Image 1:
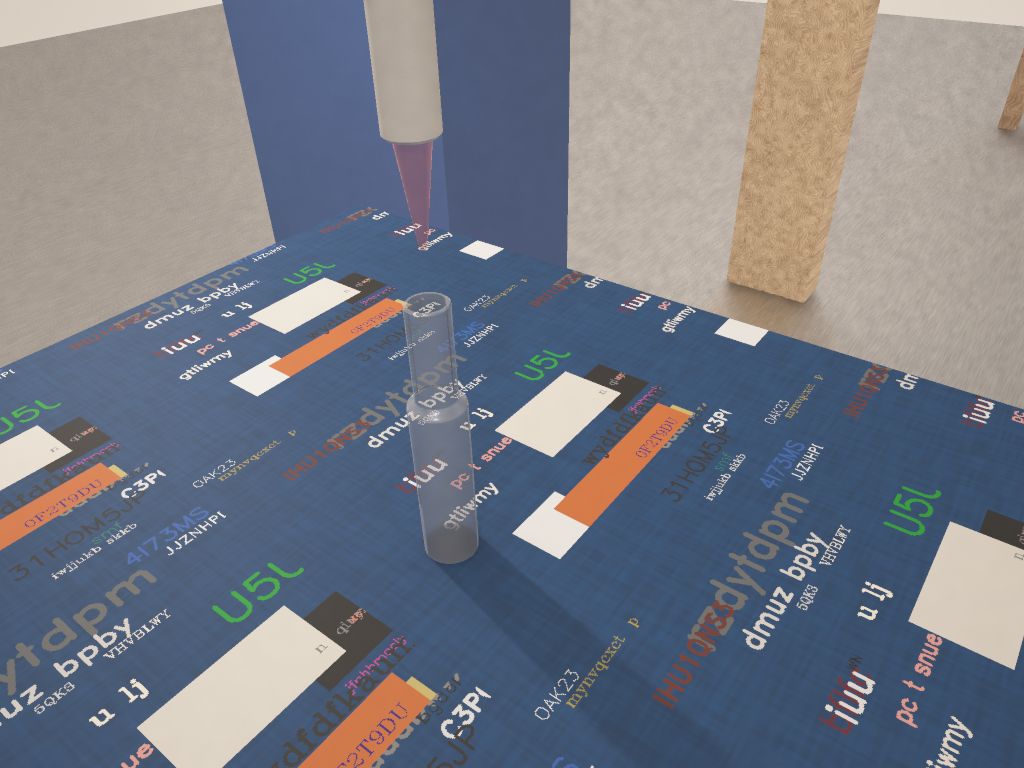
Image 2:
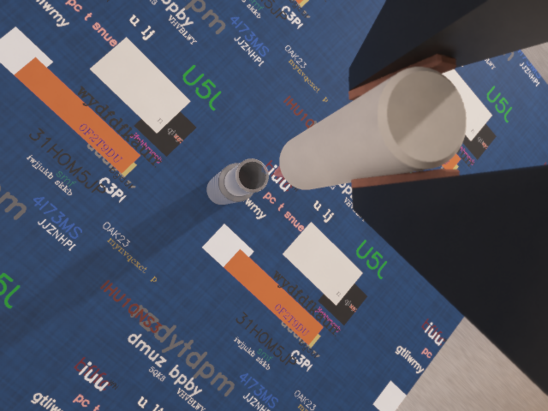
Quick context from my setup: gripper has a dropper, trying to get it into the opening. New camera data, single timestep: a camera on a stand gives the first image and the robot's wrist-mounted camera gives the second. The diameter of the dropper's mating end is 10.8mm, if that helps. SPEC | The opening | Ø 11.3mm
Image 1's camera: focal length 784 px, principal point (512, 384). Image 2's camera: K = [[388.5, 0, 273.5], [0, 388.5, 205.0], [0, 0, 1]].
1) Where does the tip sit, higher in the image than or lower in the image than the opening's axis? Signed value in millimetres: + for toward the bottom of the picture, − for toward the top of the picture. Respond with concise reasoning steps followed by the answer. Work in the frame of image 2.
Tip at (276, 173), opening at (252, 175)
Gap along the axis ≈ 13.6 mm
Pushed straight in, it lands at (267, 176)
Its miss has a component of 1.1 px toward the bottom of the picture
Scale that way ≈ 2.46 px/mm
Offset = 1.1 / 2.46 = 0.4 mm
So: 0.4
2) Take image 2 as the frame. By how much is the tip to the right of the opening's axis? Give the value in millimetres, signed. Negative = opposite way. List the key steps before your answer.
Tip at (276, 173), opening at (252, 175)
Gap along the axis ≈ 13.6 mm
Pushed straight in, it lands at (267, 176)
Its miss has a component of 15.2 px right
Scale that way ≈ 2.4 px/mm
Offset = 15.2 / 2.4 = 6.3 mm
So: 6.3
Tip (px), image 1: (423, 249)
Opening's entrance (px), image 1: (426, 303)
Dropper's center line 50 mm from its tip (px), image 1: (404, 60)
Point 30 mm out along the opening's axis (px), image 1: (416, 202)
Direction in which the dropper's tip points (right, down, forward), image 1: [0.03, 0.81, 0.58]
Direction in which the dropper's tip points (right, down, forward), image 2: [-0.25, 0.02, 0.97]
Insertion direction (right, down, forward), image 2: [-0.26, 0.02, 0.97]
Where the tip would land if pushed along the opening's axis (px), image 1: (427, 292)
